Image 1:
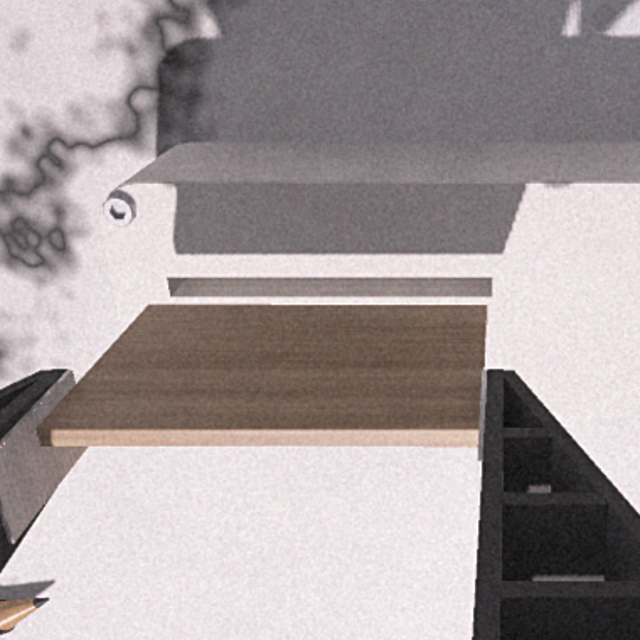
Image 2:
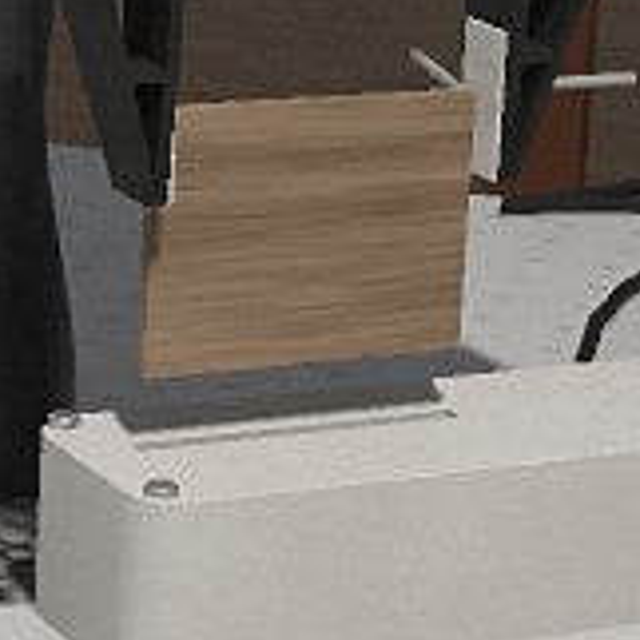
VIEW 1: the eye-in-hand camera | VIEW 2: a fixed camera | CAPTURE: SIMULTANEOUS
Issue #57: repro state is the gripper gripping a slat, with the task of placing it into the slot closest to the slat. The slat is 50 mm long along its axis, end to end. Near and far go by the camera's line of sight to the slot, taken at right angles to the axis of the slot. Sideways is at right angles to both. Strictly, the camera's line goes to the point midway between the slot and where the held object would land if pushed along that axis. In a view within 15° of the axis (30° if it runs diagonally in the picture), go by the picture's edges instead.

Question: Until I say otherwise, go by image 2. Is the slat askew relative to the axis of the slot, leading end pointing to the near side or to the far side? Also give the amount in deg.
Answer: 0°
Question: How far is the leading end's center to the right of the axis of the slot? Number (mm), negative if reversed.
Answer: -0.1
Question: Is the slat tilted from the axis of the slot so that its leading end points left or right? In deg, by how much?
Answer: 0°
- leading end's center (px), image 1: (318, 311)
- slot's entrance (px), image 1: (330, 287)
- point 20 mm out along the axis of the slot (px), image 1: (312, 324)
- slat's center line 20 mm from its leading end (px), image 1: (298, 354)
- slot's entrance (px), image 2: (297, 430)
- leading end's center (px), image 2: (301, 361)
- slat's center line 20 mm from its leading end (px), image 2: (307, 257)
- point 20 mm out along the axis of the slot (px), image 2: (303, 326)
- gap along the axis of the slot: 13.4 mm
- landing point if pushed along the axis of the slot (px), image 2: (297, 430)
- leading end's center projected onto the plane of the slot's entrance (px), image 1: (330, 287)
